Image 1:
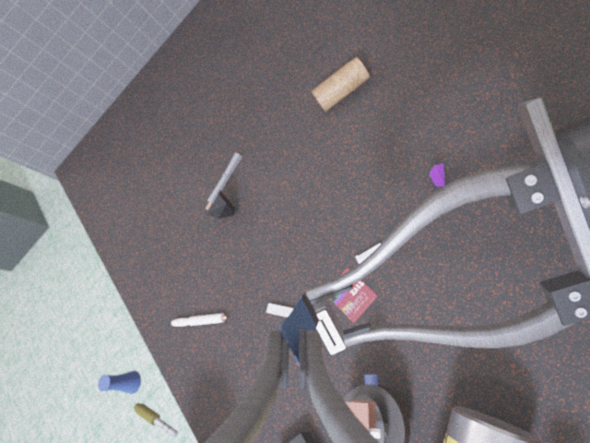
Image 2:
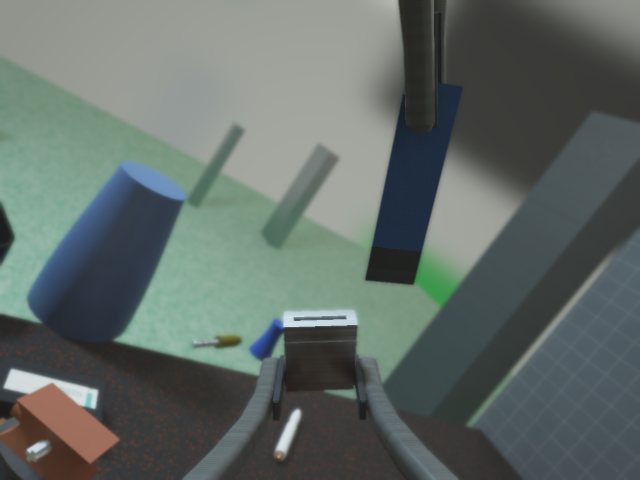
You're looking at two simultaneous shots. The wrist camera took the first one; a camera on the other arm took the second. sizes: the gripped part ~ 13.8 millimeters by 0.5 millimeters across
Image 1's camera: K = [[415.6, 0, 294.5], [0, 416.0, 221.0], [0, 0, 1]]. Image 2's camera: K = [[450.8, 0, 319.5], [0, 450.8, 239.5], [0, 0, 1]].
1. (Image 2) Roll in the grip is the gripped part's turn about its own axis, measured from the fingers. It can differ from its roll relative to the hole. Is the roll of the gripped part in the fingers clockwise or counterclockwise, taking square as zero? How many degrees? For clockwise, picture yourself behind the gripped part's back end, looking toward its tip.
counterclockwise, 29°

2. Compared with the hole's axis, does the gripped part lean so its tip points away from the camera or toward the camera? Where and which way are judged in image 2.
toward

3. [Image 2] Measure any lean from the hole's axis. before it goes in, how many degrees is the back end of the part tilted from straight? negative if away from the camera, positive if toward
-4°

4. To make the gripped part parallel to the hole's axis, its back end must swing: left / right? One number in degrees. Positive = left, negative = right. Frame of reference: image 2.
8

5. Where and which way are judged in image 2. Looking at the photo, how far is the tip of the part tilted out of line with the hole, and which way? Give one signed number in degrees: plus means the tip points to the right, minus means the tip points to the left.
-8°

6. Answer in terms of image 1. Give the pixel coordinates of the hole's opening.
[328, 332]

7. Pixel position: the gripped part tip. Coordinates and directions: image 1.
[312, 306]

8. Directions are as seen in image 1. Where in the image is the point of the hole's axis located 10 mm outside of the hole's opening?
[328, 342]

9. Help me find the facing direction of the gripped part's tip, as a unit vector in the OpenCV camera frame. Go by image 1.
[0.18, -0.05, 0.98]

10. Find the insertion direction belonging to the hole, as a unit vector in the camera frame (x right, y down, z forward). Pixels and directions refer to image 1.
[0.06, -0.15, 0.99]

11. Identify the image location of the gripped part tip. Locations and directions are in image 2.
[389, 282]

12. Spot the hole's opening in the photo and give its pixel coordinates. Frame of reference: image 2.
[320, 318]

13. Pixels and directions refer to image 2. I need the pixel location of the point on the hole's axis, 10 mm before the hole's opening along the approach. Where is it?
[320, 287]

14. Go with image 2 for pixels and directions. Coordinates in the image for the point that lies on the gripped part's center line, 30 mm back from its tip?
[413, 175]

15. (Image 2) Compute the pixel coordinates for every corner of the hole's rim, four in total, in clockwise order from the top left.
[294, 317], [345, 316], [345, 318], [294, 320]

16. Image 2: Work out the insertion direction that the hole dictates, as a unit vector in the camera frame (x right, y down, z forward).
[-0.01, 0.91, 0.42]

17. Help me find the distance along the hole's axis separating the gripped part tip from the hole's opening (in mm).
12.0 mm

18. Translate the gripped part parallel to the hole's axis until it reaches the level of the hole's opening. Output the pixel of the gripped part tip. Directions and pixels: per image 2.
[386, 319]

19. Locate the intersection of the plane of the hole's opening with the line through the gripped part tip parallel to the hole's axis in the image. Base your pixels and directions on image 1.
[312, 297]

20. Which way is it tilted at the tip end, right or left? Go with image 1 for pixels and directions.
right

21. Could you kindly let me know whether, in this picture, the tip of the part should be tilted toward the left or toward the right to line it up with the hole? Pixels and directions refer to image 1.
The tip should be tilted toward the left.

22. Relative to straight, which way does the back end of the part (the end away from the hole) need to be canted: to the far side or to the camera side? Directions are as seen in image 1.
Far side

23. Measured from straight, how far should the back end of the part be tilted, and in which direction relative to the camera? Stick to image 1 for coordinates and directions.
6°, away from the camera
